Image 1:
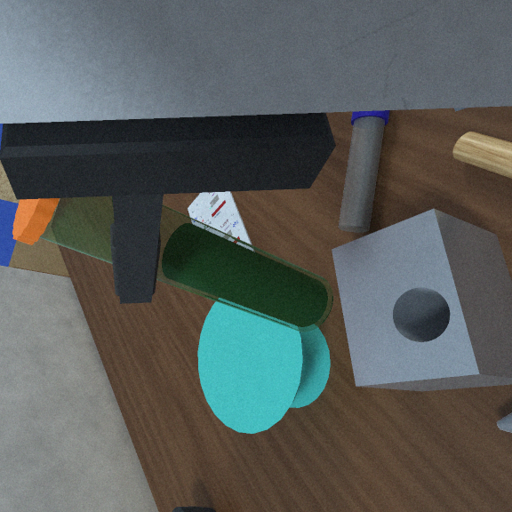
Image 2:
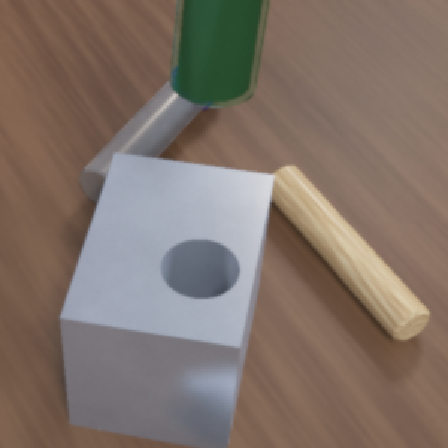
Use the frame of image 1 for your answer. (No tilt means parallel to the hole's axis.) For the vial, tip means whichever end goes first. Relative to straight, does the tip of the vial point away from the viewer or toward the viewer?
toward
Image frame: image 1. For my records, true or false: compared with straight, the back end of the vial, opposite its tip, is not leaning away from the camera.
False
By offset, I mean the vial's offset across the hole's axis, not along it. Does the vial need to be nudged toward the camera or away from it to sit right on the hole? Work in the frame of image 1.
Away from it
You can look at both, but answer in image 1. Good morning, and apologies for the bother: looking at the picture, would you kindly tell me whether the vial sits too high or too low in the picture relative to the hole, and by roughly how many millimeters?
Too low, by 5.4 mm
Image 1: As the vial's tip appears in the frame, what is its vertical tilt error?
Tip tilted down
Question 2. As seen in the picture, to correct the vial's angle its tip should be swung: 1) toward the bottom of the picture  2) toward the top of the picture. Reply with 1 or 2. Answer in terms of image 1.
2
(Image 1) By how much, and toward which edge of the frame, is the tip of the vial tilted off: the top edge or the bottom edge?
8.1° toward the bottom edge
